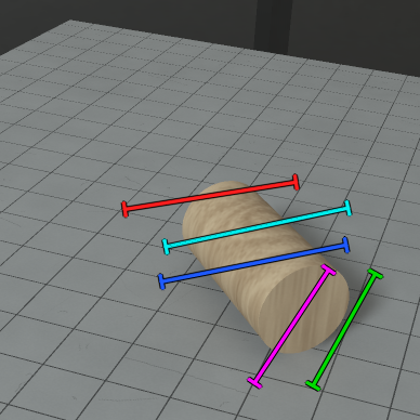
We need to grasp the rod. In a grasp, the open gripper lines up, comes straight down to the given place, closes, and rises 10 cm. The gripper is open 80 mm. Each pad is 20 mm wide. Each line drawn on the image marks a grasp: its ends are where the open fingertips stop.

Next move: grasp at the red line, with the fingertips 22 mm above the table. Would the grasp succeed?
No
